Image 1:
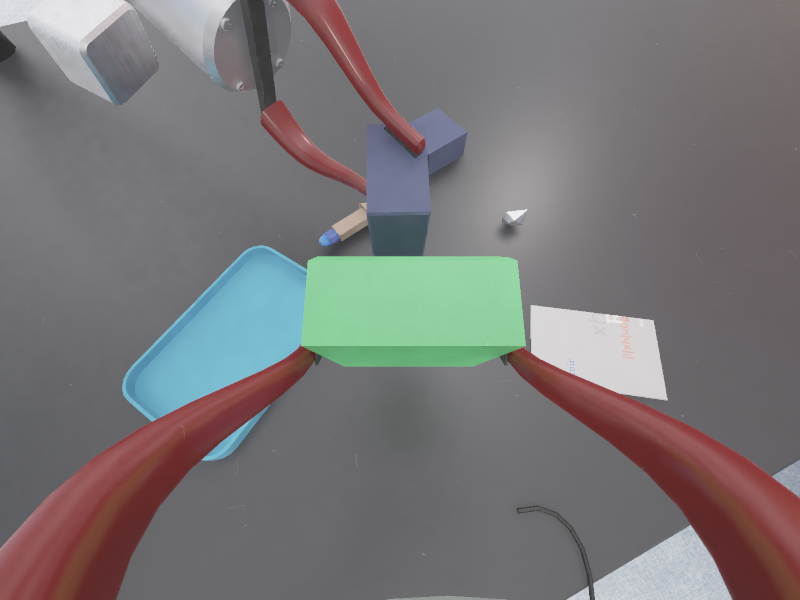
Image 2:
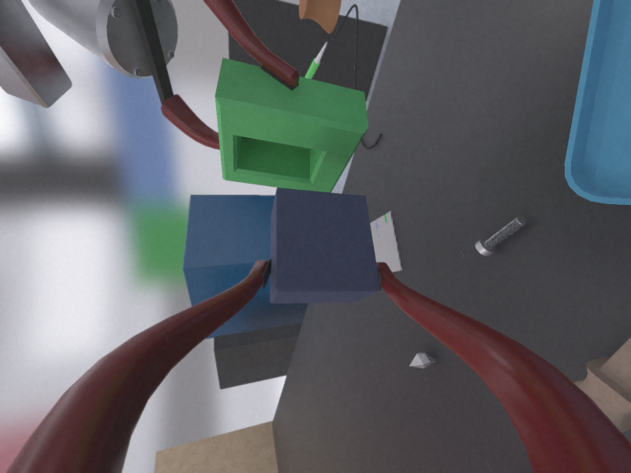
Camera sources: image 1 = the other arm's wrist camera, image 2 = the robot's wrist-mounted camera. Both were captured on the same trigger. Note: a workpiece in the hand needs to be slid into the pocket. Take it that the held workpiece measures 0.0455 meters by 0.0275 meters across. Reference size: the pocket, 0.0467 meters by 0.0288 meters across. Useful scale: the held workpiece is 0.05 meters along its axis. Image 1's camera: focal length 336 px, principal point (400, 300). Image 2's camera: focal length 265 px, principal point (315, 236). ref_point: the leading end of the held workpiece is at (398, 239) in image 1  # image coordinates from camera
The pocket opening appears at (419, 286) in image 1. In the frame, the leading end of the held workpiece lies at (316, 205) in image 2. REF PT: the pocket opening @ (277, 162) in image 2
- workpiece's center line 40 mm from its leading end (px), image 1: (396, 171)
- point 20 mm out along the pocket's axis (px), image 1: (418, 241)
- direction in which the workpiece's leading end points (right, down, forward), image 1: [0.03, 0.95, -0.31]
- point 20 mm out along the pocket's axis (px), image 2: (276, 191)
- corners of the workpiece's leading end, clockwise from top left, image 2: (278, 187), (363, 195), (345, 218), (272, 213)
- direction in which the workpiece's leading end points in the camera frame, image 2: [-0.06, -0.91, 0.41]
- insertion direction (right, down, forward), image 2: [-0.01, -0.92, 0.39]
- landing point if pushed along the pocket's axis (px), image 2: (315, 159)
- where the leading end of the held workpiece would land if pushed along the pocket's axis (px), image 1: (398, 300)
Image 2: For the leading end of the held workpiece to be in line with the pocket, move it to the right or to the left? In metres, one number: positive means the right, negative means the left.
-0.0222
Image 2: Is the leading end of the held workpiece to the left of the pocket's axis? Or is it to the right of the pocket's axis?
right
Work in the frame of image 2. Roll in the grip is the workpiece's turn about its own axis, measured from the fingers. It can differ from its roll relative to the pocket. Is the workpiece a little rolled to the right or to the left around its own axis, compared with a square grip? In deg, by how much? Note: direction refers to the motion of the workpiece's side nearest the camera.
right, 14°
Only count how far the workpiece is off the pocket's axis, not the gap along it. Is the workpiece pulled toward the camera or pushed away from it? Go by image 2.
pulled
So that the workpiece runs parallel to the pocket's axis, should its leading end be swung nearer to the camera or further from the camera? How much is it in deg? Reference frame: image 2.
nearer, 1°
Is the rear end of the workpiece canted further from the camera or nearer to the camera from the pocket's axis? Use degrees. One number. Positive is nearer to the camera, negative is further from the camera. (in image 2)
1
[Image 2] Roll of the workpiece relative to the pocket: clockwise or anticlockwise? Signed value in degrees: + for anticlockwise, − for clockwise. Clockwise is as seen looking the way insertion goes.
1
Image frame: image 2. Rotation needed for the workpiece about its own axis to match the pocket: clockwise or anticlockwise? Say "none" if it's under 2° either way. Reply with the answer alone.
none
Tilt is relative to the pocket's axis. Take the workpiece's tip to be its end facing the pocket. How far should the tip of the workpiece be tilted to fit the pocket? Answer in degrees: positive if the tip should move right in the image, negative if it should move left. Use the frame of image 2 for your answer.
+3°
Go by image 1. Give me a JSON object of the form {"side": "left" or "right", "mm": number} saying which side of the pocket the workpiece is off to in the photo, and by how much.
{"side": "left", "mm": 9.1}
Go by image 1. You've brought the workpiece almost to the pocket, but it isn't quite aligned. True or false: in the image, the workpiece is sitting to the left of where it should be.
True
